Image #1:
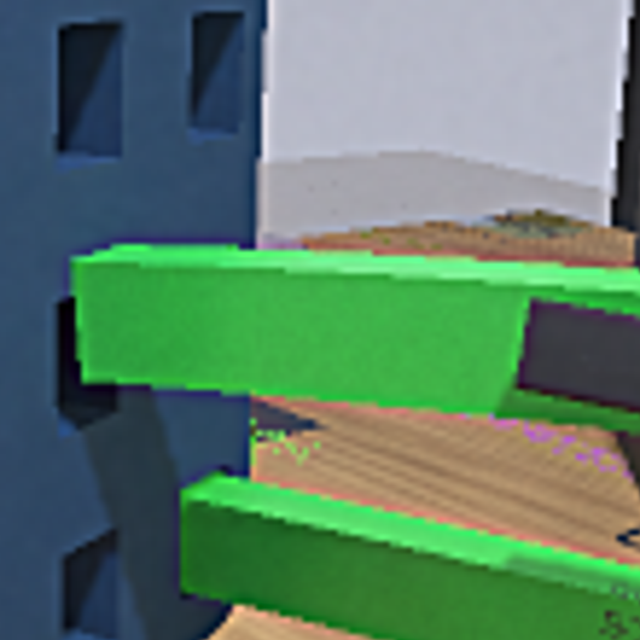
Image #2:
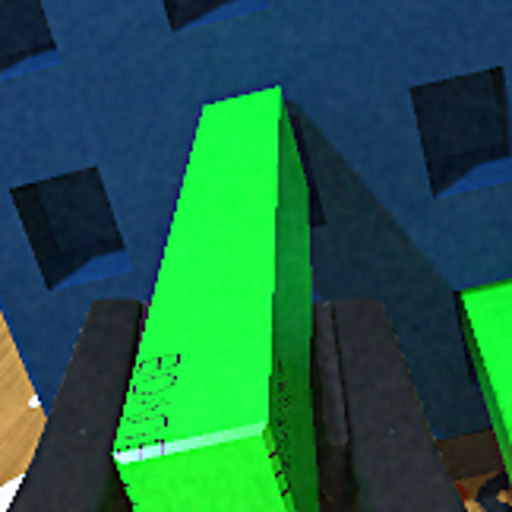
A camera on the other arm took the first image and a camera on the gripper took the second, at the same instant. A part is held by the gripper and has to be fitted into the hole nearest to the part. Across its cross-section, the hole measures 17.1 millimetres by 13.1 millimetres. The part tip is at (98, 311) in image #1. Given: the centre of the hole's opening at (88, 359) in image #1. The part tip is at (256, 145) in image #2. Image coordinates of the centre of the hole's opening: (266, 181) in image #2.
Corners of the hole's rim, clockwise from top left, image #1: (55, 302), (118, 281), (118, 412), (57, 440)
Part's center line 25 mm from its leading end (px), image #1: (278, 321)
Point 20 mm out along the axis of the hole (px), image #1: (229, 384)
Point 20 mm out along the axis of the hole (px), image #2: (270, 247)
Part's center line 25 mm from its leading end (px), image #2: (250, 207)
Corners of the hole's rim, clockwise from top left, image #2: (204, 137), (297, 114), (327, 224), (237, 246)
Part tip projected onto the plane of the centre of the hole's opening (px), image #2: (256, 141)
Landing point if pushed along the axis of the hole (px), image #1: (88, 309)
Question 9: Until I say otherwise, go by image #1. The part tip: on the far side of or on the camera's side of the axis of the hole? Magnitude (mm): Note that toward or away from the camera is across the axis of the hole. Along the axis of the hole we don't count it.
2 mm to the camera's side
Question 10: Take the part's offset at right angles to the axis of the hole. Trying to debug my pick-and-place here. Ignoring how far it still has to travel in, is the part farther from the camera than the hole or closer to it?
Closer
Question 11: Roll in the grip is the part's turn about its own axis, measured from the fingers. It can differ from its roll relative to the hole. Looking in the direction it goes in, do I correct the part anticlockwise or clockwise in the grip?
clockwise
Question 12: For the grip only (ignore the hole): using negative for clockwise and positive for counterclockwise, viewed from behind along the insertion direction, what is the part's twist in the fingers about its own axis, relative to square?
16°
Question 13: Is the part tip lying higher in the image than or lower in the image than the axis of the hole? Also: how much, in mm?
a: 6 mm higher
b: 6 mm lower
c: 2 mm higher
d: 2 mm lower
a
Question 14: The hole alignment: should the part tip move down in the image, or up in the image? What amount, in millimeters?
6 mm down
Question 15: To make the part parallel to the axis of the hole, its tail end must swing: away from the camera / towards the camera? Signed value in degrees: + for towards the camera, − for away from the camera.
-3
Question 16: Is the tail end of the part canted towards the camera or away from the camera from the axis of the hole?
Towards
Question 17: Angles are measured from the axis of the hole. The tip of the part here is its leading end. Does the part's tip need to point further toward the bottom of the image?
No
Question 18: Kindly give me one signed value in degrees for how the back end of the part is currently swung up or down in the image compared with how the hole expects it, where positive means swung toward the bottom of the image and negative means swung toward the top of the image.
-5°
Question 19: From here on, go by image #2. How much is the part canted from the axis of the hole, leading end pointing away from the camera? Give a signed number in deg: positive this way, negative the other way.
5
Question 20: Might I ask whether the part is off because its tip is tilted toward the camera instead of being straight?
No
